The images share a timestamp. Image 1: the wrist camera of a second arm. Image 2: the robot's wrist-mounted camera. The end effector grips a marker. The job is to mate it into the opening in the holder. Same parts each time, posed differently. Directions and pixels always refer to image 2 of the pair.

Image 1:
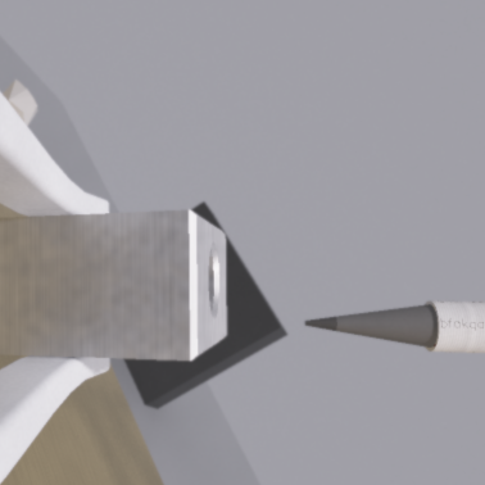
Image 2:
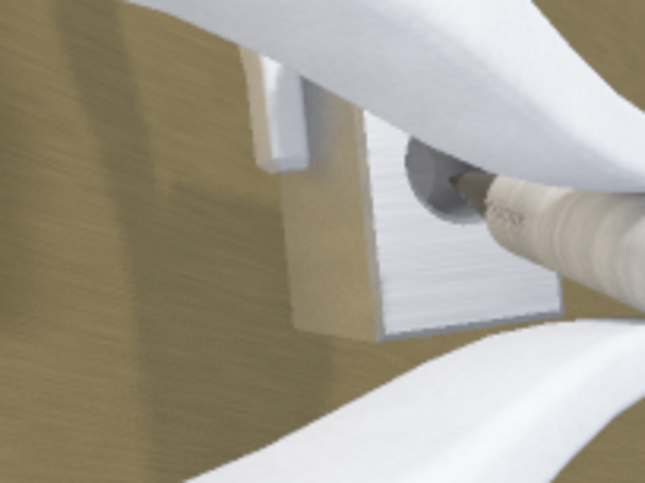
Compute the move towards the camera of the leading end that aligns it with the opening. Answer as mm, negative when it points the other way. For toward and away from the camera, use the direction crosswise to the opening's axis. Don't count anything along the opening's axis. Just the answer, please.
-11
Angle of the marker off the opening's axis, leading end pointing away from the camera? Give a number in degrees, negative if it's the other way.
+2

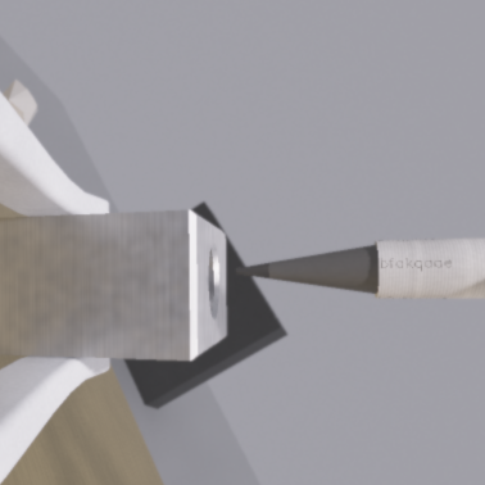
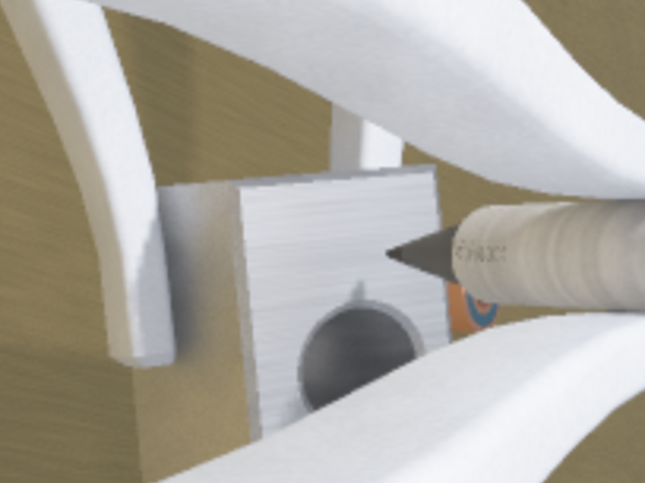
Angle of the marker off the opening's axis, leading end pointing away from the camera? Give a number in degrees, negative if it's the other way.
0

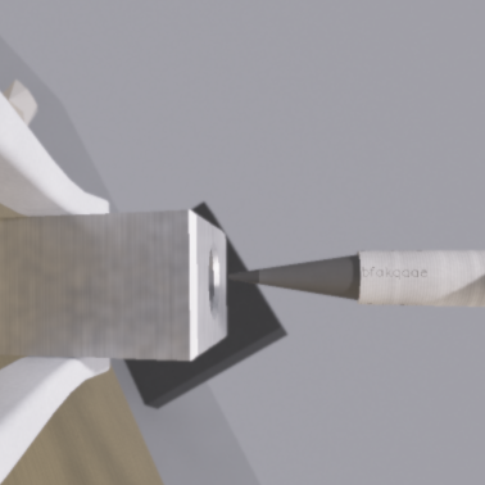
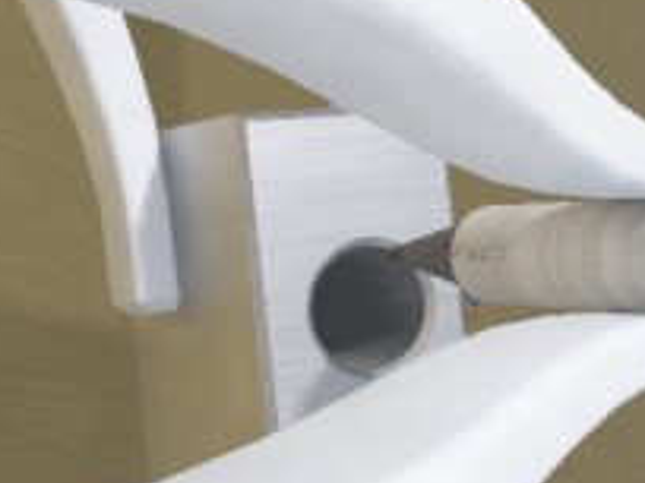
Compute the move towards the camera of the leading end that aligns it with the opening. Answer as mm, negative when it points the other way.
0
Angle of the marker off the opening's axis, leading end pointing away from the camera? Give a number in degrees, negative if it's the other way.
+1

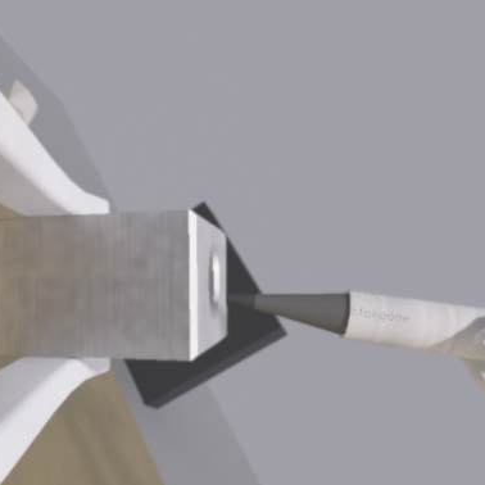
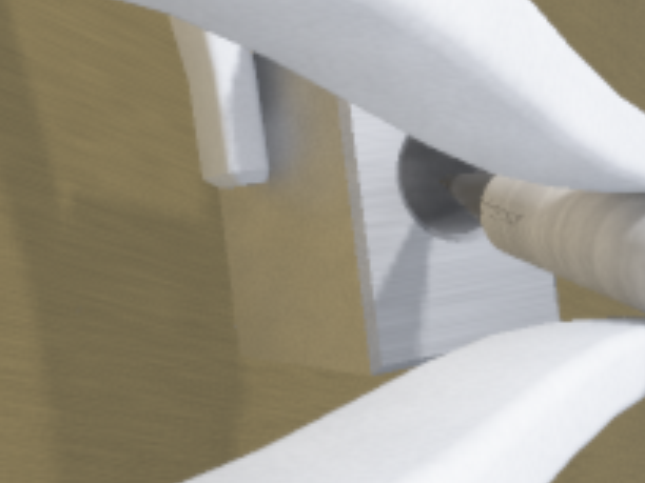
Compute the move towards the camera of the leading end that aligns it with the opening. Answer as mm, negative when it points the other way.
-4
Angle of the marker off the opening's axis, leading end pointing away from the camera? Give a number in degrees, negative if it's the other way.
+8

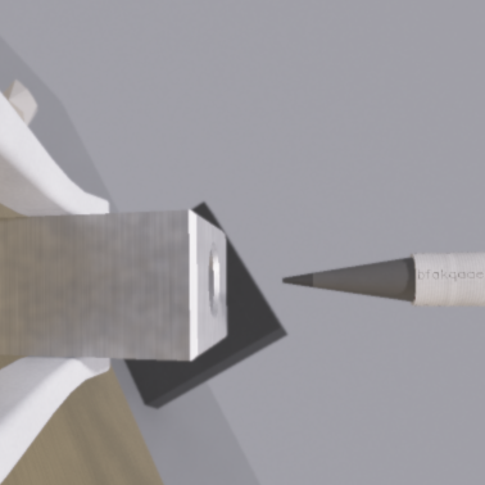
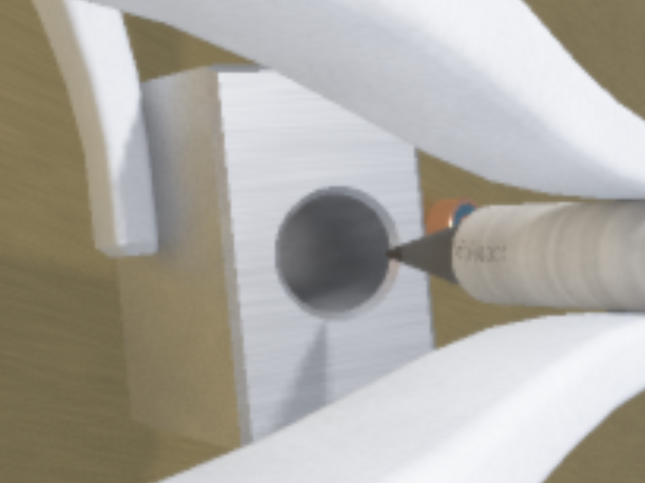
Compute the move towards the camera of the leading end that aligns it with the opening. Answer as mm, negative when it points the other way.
0
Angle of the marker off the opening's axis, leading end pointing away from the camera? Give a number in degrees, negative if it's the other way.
0
